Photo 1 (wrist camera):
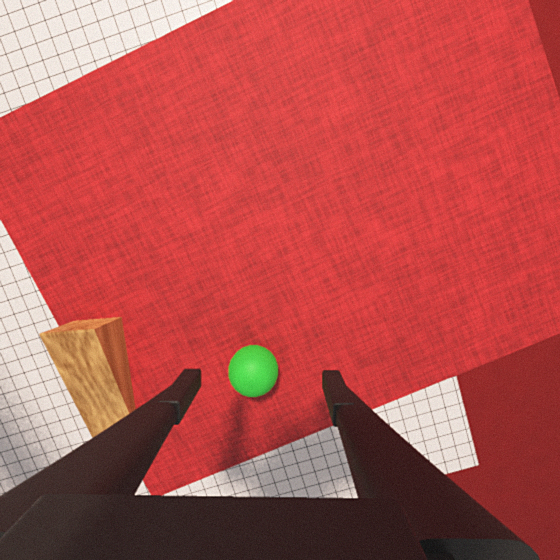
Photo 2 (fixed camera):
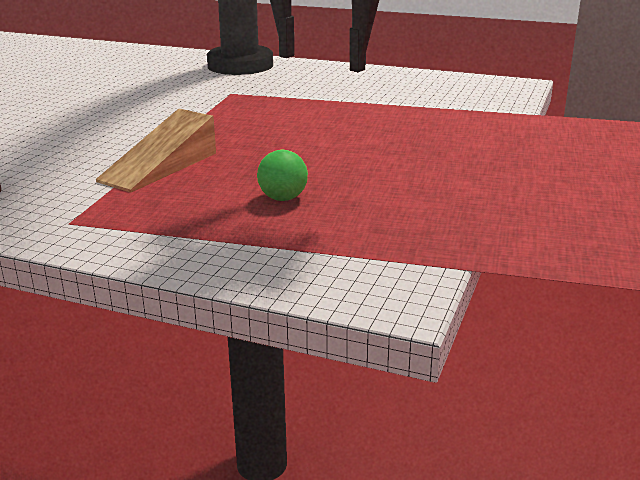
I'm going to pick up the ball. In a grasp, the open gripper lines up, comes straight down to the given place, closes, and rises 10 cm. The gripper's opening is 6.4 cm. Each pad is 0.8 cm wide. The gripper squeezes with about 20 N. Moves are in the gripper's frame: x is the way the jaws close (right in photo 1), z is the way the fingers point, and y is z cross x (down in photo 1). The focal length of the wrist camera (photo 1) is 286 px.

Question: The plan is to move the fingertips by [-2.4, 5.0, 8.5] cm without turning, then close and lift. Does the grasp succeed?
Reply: No.

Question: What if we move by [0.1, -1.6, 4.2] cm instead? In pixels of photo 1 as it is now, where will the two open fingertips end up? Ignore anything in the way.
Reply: [219, 327] and [314, 328]

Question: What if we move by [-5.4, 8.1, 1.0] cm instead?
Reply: [119, 497] and [225, 498]

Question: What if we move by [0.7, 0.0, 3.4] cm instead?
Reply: [226, 353] and [325, 354]

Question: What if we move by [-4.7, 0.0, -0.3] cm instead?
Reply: [110, 379] and [232, 380]
